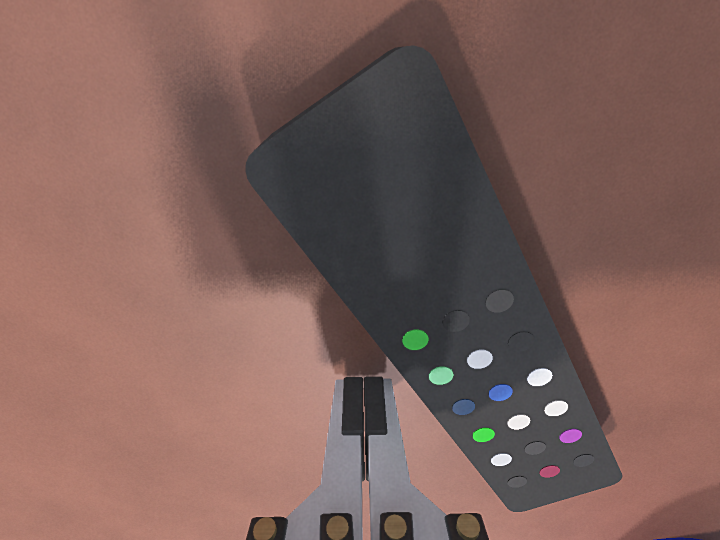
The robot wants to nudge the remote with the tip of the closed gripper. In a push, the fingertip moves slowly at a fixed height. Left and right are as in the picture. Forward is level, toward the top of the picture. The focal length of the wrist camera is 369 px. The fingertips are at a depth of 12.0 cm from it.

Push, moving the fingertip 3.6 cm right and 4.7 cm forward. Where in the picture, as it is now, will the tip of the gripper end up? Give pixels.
[503, 279]

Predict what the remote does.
It slides, and turns clockwise by about 30° (seen from above).

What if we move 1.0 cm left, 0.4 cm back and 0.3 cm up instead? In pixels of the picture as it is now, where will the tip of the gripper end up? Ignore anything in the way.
[331, 418]

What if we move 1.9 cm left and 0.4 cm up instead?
[303, 412]
